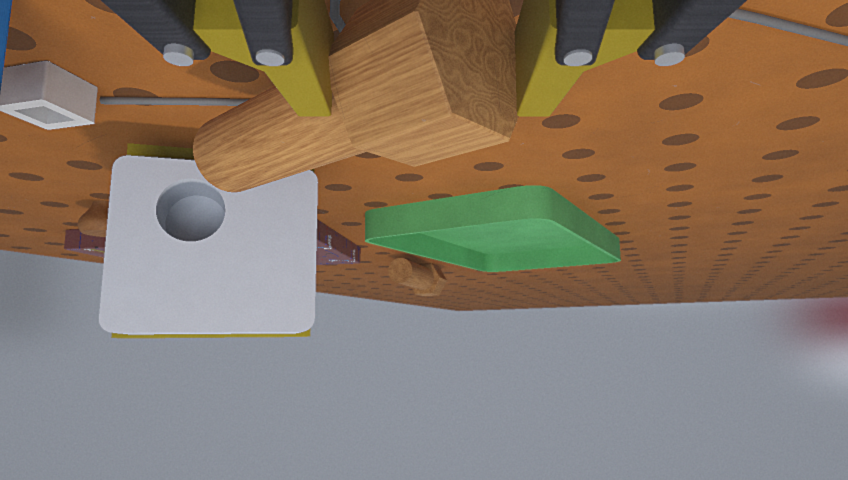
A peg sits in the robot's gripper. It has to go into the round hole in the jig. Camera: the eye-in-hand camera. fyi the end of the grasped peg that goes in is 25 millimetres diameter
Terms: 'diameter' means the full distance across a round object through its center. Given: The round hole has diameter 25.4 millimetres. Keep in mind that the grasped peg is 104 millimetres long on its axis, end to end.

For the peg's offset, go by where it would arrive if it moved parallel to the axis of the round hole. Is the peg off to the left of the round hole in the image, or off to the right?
It's off to the right.
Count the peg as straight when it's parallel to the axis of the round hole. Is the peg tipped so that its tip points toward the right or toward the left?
Its tip points toward the left.
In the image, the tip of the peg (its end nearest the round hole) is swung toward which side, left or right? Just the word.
left
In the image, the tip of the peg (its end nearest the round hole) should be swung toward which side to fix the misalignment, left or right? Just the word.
right
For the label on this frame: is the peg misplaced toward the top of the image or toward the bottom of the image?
Top
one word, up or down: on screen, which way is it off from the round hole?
up
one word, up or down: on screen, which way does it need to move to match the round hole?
down
